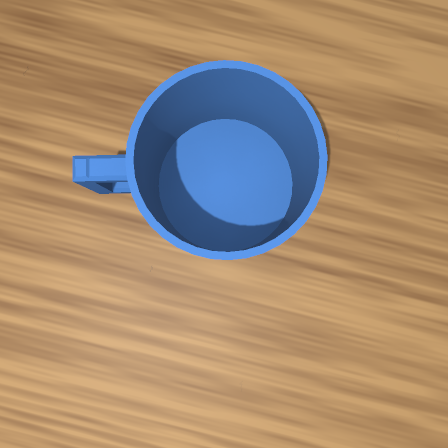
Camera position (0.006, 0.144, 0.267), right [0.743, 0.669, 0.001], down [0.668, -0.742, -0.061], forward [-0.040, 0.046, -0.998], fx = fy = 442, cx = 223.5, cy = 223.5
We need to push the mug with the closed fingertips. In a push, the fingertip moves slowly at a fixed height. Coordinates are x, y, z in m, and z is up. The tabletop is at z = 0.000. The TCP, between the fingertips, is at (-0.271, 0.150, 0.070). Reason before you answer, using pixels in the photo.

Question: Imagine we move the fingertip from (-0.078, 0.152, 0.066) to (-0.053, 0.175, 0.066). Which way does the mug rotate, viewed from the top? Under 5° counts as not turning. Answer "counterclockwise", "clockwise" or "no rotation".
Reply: Center of mass: (215, 177)
Path: (99, 117) to (172, 115)
Looking along the push, its line passes 0.023 m left of the center of mass.
Pushing on the left turns it clockwise.
Answer: clockwise
